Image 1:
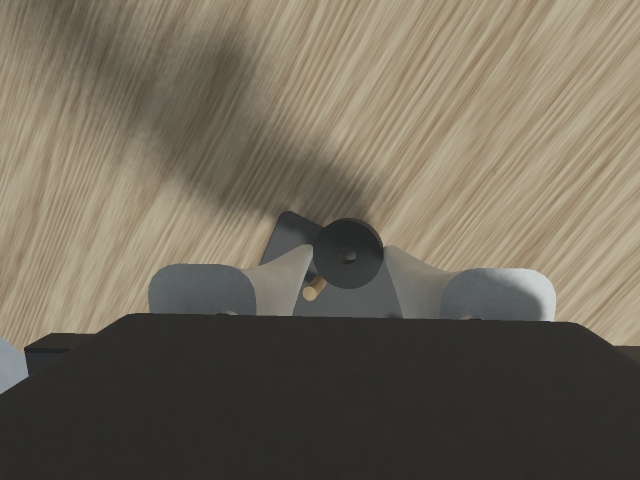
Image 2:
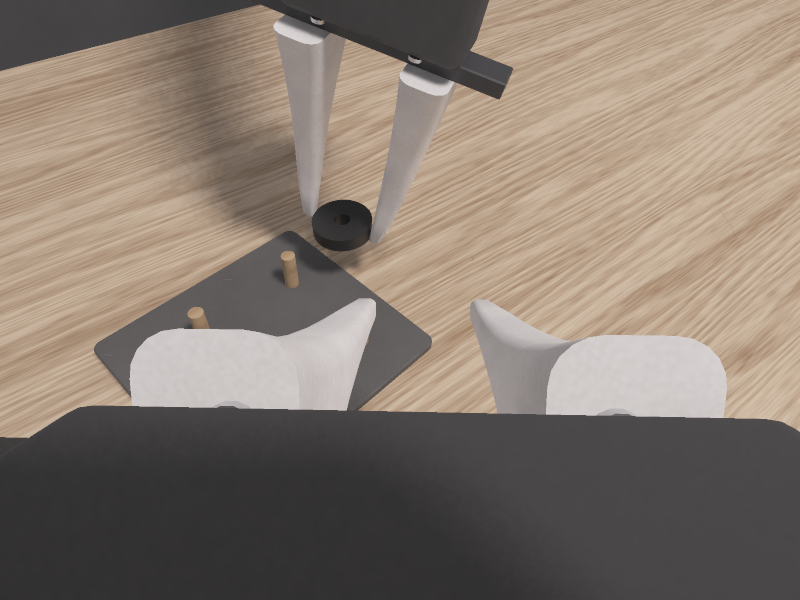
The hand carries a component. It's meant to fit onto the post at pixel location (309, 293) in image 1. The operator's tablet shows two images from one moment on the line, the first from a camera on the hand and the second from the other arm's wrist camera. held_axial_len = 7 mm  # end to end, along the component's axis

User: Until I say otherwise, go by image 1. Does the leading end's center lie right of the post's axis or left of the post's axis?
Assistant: Right

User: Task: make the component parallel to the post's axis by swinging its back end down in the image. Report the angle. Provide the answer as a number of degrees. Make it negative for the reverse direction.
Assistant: -2

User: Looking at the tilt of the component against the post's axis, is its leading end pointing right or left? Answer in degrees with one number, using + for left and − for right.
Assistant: -1

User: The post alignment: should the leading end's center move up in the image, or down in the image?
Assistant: Down

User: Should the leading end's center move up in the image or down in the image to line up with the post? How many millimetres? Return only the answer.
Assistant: 20.7 mm down
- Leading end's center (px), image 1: (349, 251)
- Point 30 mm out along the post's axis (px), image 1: (285, 320)
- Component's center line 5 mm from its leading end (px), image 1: (347, 254)
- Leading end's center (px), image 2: (343, 230)
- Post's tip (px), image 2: (287, 255)
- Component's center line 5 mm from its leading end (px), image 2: (342, 222)
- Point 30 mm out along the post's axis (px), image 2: (279, 203)
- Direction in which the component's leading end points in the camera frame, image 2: [0.00, 0.64, 0.77]
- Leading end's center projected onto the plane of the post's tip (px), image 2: (343, 236)
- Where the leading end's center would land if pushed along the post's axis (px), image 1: (351, 249)

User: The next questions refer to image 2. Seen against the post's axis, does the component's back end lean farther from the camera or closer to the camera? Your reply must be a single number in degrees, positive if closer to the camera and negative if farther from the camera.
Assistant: 1
